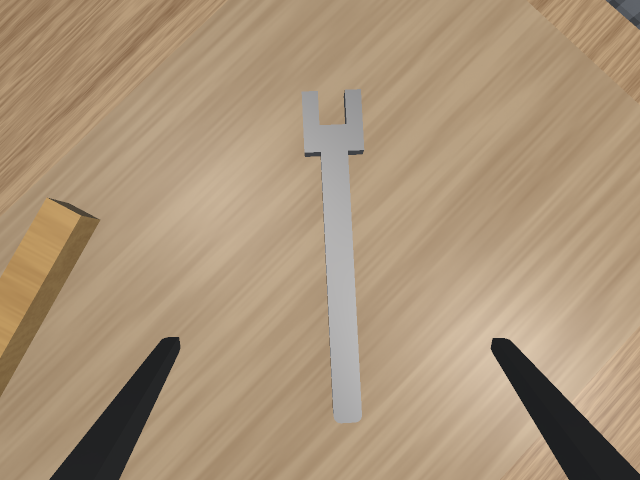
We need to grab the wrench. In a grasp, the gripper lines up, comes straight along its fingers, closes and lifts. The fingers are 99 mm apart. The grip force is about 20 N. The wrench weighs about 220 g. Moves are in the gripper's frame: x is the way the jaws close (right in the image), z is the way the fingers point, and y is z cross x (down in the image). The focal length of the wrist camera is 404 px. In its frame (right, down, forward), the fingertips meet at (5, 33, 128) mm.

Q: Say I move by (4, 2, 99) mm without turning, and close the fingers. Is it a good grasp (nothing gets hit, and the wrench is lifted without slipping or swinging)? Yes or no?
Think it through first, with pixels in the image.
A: Open fingertips: (245, 236) and (425, 237)
Their height above the table: 7 mm
Way in: clear.
The fingers overlap it by 3 mm from their tips.
Width at the pads: 14 mm
Once gripped, the pads press on it head-on.
Weight: about 220 g
Center of mass: (338, 237)
The pads can hold that.
Answer: Yes

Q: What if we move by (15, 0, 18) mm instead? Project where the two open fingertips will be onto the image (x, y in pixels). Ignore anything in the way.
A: (238, 312) and (512, 313)

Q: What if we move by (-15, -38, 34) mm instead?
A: (154, 197) and (427, 198)

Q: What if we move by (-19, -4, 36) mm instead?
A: (159, 280) and (409, 281)

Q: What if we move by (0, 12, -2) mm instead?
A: (182, 377) and (487, 377)
